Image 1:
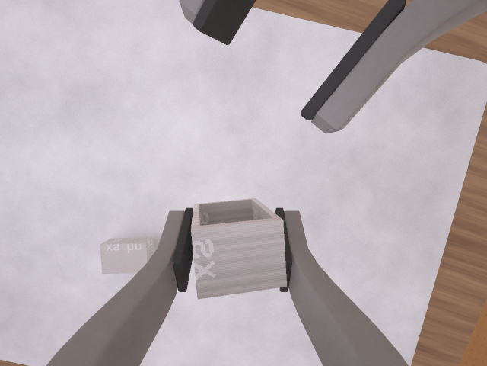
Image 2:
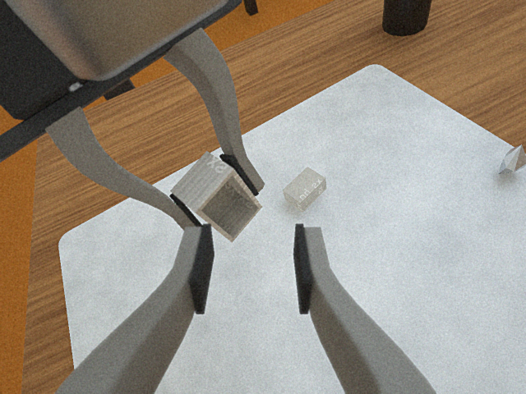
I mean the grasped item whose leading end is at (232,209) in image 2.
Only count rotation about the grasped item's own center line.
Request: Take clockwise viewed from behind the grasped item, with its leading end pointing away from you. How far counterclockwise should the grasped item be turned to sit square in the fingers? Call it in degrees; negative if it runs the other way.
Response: +9
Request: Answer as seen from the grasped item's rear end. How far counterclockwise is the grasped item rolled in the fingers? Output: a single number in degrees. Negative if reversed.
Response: -9
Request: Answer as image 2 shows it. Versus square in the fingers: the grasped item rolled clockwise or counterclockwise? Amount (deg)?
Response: 9° counterclockwise
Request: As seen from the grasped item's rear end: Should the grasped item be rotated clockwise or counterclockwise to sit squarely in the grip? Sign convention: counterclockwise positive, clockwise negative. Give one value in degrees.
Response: +9
